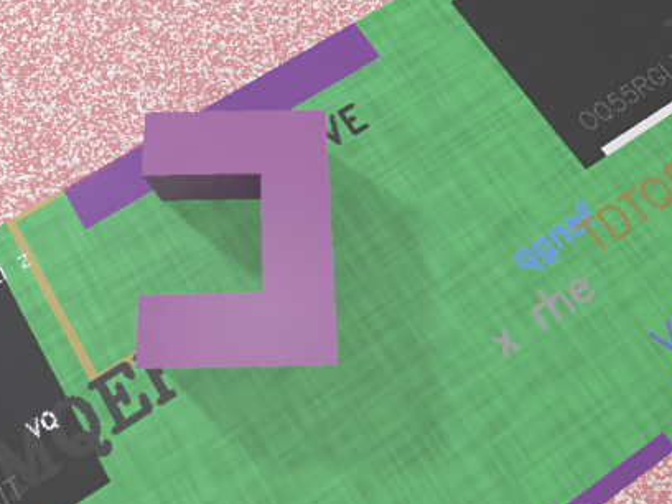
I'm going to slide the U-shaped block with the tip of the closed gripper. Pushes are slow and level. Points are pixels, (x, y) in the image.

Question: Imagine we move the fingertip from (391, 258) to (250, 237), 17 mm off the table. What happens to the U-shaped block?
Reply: It slides along with almost no turn.

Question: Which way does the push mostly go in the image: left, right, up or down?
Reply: left
